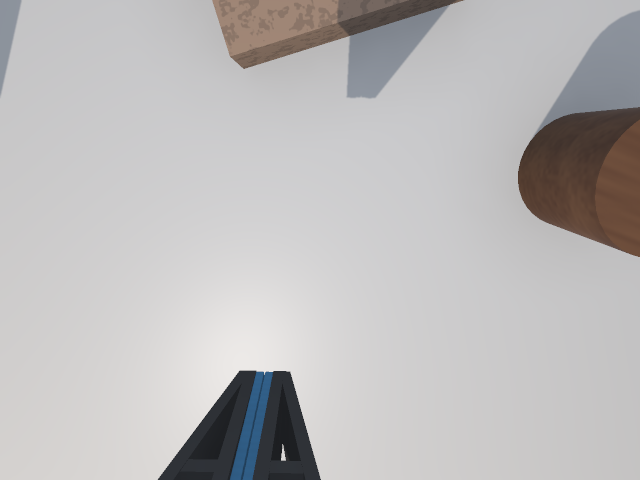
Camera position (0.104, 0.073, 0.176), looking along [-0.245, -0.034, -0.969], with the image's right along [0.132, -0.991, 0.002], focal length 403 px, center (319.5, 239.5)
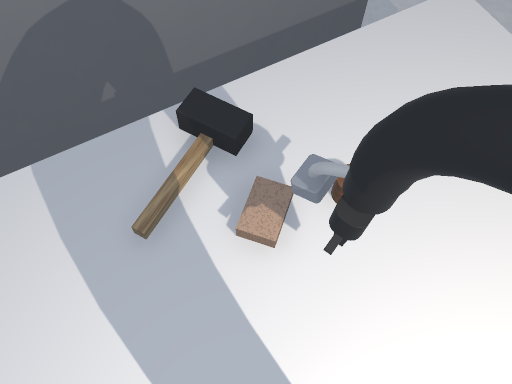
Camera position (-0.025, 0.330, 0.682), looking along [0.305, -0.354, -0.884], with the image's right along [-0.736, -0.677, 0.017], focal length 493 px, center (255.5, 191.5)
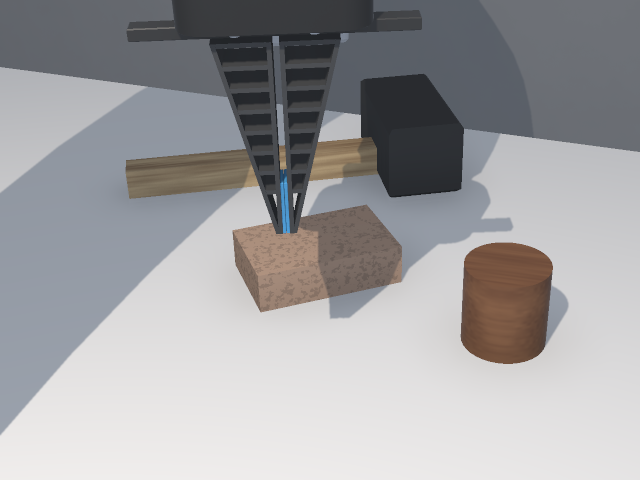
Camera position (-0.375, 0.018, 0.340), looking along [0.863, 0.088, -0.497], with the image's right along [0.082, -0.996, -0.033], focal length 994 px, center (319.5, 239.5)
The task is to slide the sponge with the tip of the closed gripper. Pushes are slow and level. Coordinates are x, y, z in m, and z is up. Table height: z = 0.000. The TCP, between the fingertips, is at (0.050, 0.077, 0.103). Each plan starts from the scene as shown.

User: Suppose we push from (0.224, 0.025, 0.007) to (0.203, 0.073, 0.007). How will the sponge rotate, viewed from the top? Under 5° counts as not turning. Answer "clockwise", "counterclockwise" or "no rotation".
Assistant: counterclockwise

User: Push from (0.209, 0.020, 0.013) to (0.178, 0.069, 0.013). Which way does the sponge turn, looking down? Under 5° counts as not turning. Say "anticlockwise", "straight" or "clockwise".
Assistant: straight

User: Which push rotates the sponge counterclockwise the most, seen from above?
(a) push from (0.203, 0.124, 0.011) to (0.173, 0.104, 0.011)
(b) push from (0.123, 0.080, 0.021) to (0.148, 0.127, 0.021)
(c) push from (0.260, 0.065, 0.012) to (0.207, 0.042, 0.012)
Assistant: (a)

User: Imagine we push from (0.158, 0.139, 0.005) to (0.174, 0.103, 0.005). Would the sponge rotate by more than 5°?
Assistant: Yes.

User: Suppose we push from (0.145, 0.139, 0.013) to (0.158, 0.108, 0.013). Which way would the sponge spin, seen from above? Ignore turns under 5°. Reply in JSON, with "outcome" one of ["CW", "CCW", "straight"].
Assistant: {"outcome": "straight"}

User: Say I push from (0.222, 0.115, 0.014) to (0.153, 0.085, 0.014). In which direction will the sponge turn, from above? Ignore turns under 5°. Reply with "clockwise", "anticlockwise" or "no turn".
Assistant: anticlockwise

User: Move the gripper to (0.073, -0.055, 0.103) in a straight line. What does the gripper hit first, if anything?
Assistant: Nothing

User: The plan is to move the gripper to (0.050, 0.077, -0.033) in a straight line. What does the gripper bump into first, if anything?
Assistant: The table

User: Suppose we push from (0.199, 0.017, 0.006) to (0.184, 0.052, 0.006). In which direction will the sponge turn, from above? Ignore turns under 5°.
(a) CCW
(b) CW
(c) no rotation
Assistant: c
